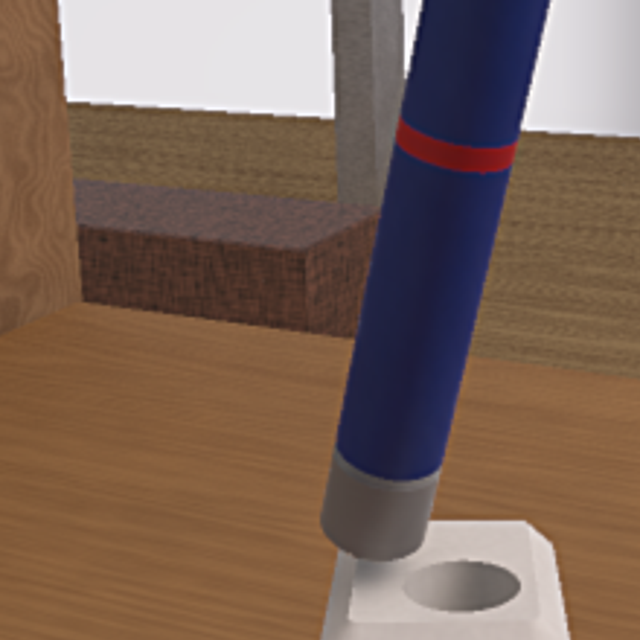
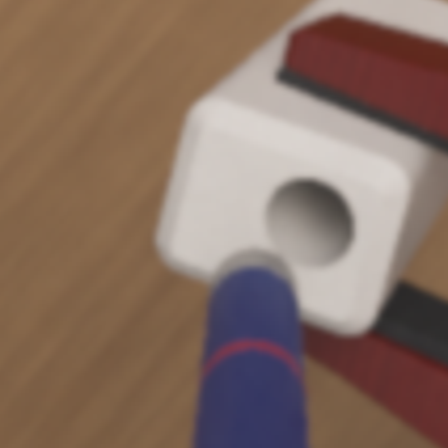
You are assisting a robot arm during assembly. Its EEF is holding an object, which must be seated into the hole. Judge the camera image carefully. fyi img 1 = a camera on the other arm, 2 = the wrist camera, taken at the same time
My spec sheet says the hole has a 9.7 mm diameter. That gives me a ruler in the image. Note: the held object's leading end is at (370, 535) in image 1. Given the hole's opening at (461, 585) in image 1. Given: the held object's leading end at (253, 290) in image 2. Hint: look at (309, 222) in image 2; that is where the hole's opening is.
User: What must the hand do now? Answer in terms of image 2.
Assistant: Tilt the object's rear end 17 degrees left and 8 degrees down in the image, pivoting on its leading end. Move the object 5.0 mm right and 6.5 mm up in the image. Then guide it straight in.
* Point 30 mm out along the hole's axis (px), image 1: (456, 224)
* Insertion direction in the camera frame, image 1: [0.02, 0.99, 0.14]
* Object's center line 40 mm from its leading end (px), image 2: (251, 411)
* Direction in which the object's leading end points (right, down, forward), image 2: [0.00, 0.03, 1.00]
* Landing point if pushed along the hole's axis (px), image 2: (262, 279)
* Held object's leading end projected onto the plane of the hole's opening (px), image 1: (371, 570)
